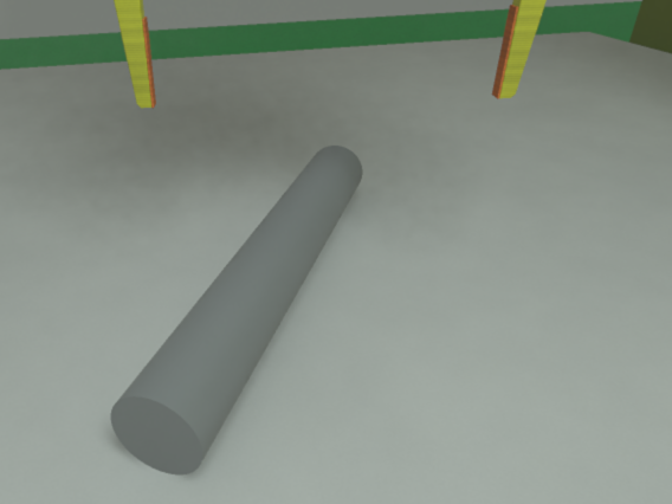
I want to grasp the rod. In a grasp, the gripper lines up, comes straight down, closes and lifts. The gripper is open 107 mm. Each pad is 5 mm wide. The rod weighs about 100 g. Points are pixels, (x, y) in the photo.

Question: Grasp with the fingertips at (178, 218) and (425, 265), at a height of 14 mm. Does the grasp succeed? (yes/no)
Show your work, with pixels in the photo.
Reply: Way in: clear.
The fingers overlap it by 14 mm from their tips.
Width at the pads: 27 mm
Once gripped, the pads press on it about 5° from head-on.
Weight: about 100 g
Center of mass: (275, 260), 17 mm horizontally from the middle of where it's gripped
The pads can hold that.
Answer: yes
